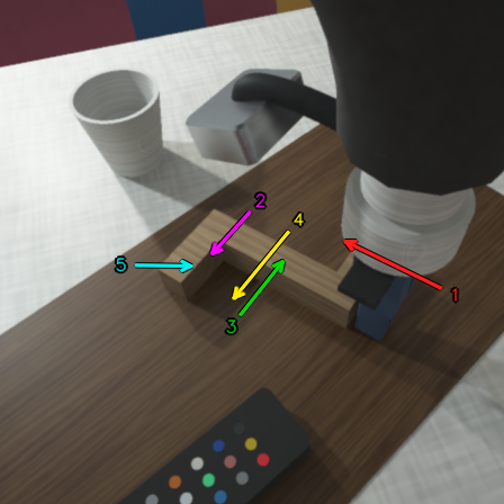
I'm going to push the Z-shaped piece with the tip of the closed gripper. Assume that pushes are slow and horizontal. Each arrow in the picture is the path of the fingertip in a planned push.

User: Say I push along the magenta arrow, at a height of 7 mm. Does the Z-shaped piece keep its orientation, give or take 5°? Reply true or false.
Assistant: false
